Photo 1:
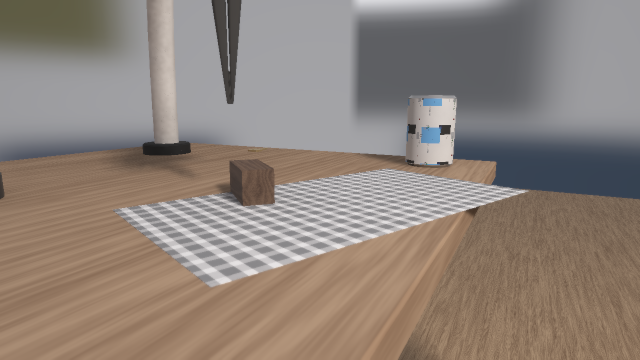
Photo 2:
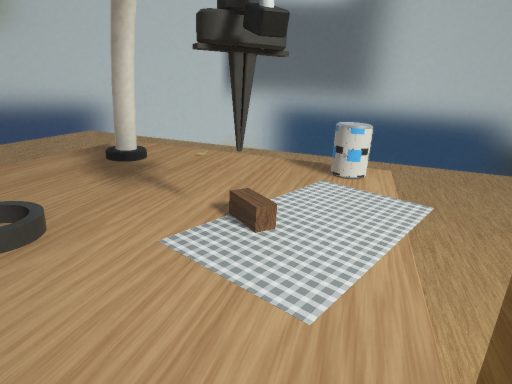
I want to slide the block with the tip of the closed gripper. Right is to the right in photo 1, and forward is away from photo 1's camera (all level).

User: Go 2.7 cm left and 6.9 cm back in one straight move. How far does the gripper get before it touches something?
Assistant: All the way
